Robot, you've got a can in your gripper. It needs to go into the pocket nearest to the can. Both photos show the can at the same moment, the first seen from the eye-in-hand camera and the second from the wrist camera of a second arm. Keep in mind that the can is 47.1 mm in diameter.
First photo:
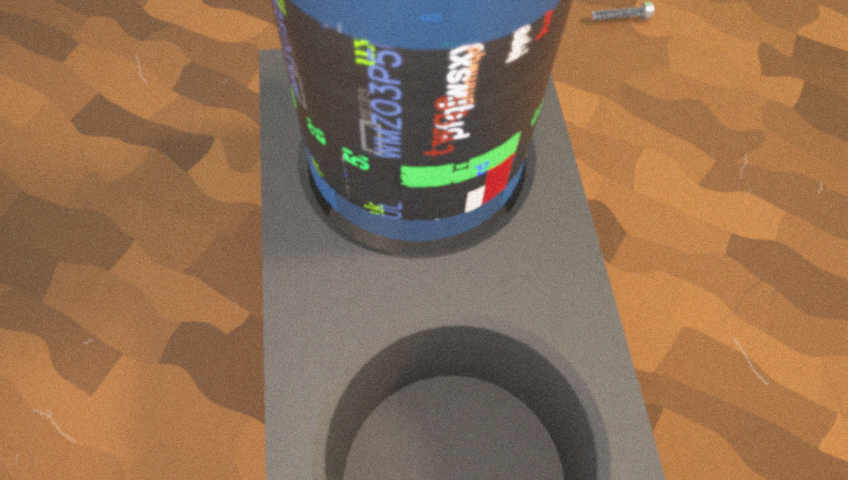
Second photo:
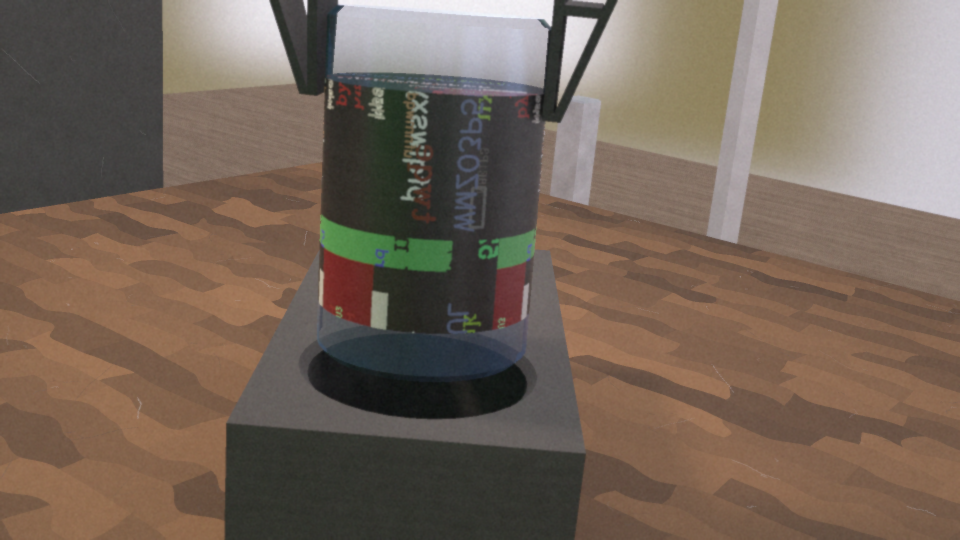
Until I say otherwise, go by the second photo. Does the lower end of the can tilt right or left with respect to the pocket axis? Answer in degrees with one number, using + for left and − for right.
-1
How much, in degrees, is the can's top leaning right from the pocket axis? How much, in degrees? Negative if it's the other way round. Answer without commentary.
-1
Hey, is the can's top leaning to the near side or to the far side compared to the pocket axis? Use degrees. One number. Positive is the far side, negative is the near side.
+4
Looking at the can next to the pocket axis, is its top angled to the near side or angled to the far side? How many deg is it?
4° to the far side
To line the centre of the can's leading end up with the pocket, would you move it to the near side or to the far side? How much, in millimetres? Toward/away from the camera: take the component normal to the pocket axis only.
1.4 mm to the near side
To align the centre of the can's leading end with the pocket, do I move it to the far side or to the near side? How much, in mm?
1.4 mm to the near side
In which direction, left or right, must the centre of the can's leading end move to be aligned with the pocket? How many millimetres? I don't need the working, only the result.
0.3 mm left
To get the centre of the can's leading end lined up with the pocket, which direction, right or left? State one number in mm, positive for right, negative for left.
-0.3
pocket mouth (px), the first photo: (416, 152)
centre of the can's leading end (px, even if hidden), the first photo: (416, 147)
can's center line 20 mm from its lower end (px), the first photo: (418, 91)
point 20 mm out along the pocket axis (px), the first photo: (416, 93)
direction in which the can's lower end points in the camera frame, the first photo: [-0.03, 0.43, 0.90]
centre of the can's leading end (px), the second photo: (421, 348)
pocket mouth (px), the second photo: (418, 366)
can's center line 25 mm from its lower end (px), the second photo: (428, 240)
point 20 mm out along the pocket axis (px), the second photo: (425, 282)
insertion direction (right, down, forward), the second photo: [-0.09, 0.95, 0.31]
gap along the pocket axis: 3.8 mm
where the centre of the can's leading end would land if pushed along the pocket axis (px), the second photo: (420, 363)
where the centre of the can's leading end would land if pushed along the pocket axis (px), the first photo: (416, 158)
